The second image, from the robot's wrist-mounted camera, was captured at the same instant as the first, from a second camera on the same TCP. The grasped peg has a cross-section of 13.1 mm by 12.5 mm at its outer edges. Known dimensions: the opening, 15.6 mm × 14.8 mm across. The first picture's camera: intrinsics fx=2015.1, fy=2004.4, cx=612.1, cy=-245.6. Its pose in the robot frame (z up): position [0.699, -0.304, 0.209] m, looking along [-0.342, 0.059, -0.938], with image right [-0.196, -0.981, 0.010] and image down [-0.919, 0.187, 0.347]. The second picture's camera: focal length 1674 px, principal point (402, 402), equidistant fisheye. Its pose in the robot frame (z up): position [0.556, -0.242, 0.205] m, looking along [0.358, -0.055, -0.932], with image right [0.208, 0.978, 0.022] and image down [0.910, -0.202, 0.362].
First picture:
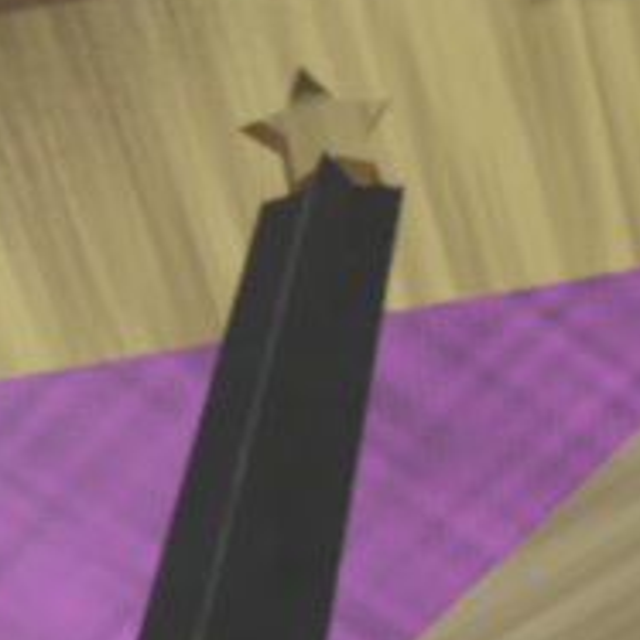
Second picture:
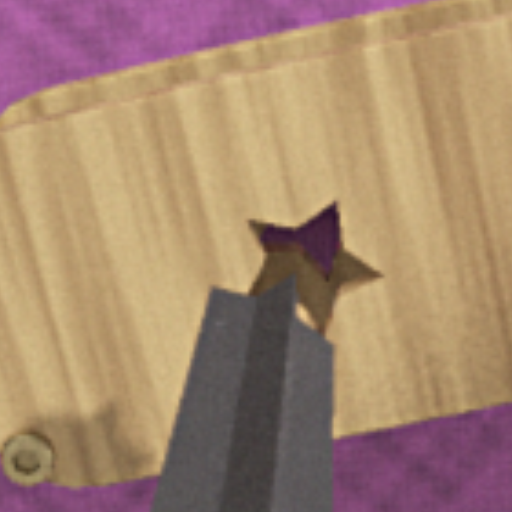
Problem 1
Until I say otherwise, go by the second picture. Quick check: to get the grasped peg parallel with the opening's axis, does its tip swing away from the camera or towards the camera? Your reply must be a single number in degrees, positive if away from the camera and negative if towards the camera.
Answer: -1
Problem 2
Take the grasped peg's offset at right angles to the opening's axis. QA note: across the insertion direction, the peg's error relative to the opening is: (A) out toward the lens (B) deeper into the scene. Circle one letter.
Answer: B
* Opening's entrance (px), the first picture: (320, 137)
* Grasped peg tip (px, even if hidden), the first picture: (338, 210)
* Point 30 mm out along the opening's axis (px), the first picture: (275, 325)
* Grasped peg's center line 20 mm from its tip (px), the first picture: (306, 353)
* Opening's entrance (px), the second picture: (306, 269)
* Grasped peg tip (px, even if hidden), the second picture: (263, 332)
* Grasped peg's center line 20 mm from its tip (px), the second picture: (252, 405)
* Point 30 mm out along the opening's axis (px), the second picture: (295, 368)
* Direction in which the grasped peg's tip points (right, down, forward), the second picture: [-0.03, -0.34, 0.94]
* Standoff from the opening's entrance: 15.4 mm
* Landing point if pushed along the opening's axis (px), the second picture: (272, 285)
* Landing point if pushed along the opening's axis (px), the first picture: (356, 122)
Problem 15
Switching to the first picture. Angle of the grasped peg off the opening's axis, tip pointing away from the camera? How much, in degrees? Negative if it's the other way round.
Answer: -1
